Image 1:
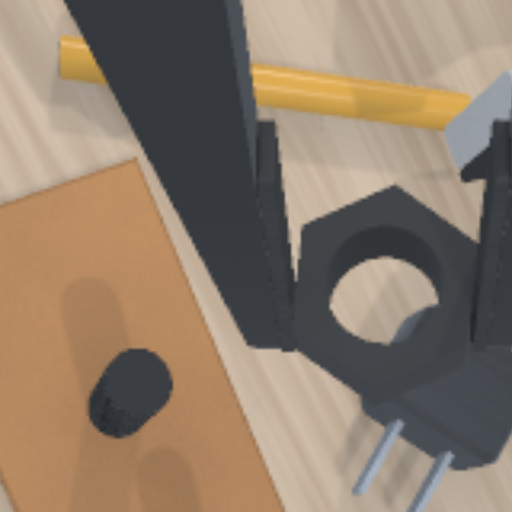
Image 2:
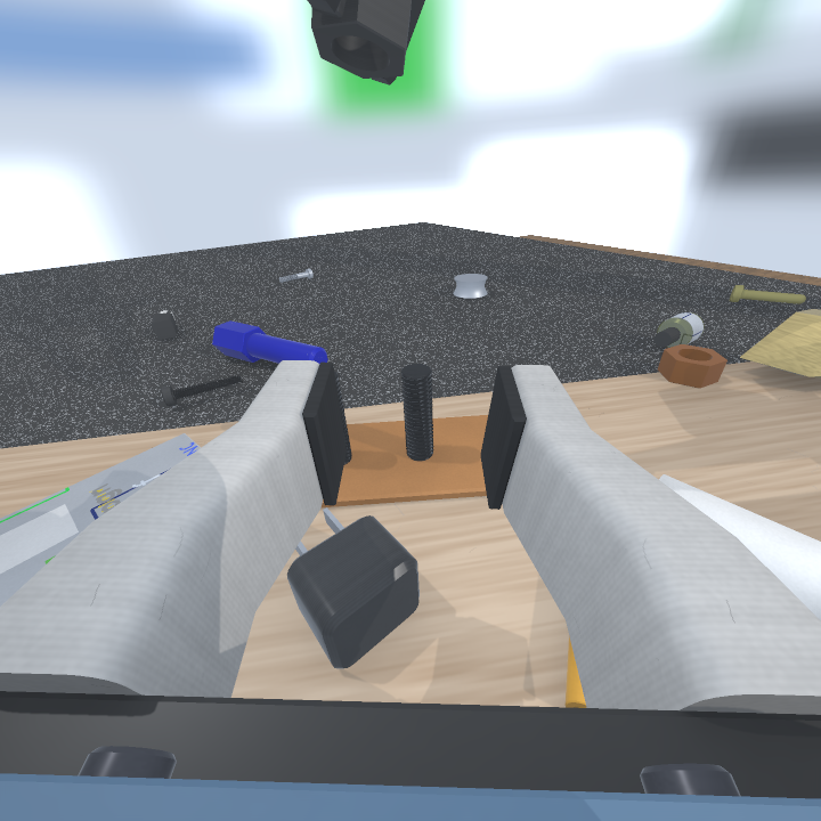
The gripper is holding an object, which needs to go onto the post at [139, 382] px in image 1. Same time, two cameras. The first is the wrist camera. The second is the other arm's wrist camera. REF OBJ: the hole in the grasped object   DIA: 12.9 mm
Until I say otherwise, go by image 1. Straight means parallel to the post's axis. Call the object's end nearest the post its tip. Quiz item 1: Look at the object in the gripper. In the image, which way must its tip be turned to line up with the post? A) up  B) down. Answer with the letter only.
A

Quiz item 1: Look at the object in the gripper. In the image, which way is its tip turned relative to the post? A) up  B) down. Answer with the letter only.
B
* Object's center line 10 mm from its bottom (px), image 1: (384, 285)
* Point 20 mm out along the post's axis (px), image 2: (413, 318)
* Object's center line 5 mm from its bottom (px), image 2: (363, 25)

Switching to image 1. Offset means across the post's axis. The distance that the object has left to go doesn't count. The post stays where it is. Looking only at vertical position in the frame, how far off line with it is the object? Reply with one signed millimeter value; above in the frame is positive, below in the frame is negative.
-2.6 mm
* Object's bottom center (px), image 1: (384, 312)
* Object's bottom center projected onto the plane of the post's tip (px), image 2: (390, 392)
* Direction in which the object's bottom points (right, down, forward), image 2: [-0.15, 0.93, 0.33]
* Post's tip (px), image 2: (416, 369)
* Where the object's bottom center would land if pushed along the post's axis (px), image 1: (244, 401)
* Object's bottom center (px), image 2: (360, 54)

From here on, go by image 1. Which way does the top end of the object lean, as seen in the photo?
Left
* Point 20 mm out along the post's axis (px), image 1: (153, 365)
